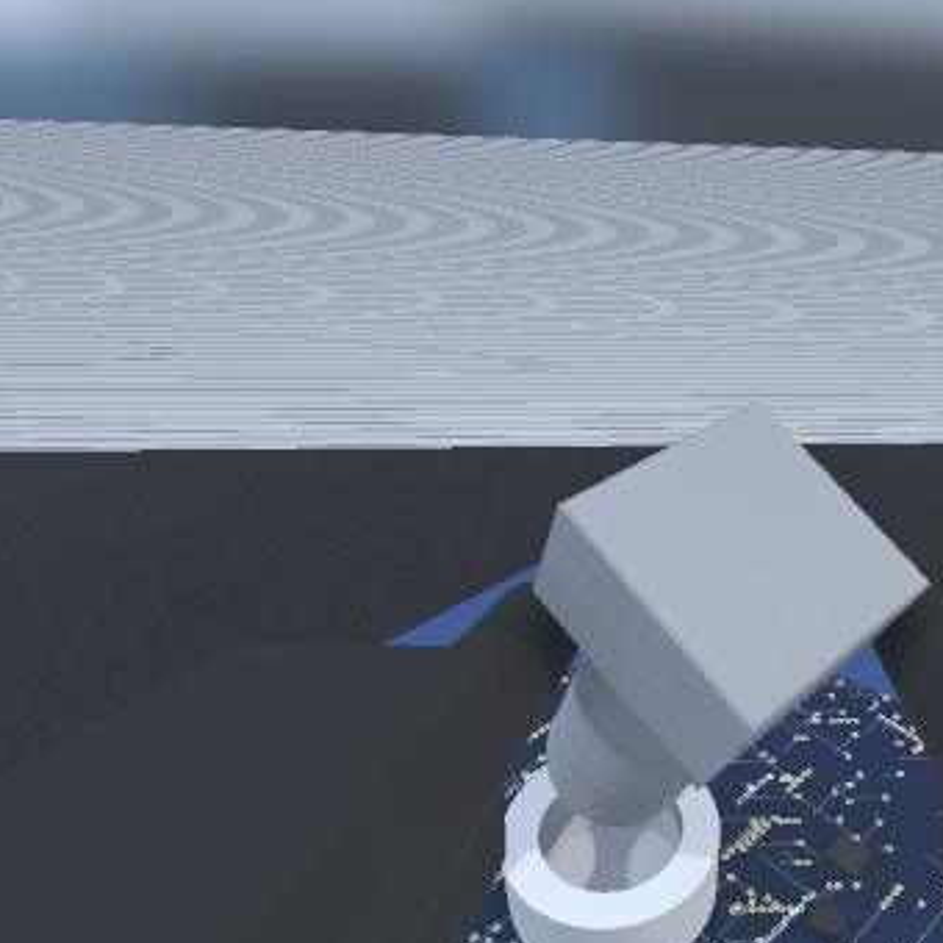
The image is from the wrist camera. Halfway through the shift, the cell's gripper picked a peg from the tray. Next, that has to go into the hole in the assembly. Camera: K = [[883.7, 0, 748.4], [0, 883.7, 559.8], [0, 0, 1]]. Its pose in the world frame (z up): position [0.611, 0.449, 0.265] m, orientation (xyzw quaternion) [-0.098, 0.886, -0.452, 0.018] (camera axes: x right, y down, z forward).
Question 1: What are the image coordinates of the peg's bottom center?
[619, 754]

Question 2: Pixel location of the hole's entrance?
[611, 828]

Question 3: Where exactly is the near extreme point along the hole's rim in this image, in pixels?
[614, 891]

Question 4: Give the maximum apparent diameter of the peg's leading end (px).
144 px

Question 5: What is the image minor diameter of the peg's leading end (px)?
137 px

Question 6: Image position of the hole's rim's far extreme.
[609, 772]

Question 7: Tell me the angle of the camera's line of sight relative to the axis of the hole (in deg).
37°

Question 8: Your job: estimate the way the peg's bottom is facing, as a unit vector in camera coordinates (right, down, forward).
[-0.34, 0.51, 0.79]

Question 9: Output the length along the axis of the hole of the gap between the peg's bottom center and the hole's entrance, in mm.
14 mm

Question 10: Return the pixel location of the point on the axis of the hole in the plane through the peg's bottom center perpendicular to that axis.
[608, 777]

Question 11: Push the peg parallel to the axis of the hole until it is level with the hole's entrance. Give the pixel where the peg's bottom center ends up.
[621, 804]

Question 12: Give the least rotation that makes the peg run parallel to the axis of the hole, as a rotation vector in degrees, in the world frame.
[17, 20, 0]

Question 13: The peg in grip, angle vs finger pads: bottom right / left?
Left

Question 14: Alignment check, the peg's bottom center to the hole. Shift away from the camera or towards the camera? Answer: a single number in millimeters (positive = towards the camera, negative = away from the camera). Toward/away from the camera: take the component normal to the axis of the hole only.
5

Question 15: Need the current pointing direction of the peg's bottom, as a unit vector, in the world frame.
[0.34, -0.28, -0.90]

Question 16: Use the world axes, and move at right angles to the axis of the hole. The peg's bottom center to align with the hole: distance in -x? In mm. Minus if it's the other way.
0

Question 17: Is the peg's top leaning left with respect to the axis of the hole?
No

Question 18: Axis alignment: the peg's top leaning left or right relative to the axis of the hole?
Right

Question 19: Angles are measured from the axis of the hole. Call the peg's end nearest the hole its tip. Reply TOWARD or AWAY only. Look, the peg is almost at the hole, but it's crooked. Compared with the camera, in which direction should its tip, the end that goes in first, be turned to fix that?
TOWARD

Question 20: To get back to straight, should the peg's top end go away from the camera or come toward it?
Away
